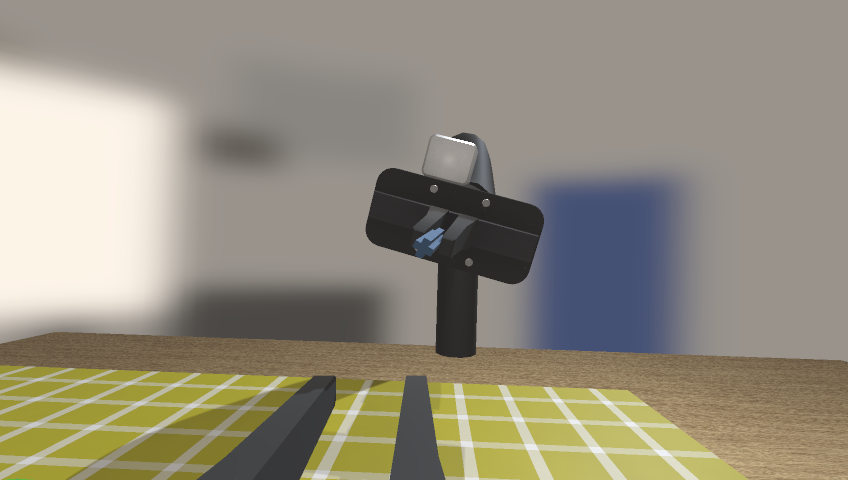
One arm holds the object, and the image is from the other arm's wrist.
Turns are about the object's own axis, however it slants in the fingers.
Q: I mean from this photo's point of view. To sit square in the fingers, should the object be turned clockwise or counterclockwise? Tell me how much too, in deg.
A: Counterclockwise, 13 degrees

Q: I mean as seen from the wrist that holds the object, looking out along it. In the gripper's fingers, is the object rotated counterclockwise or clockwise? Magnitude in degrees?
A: Counterclockwise, 13 degrees
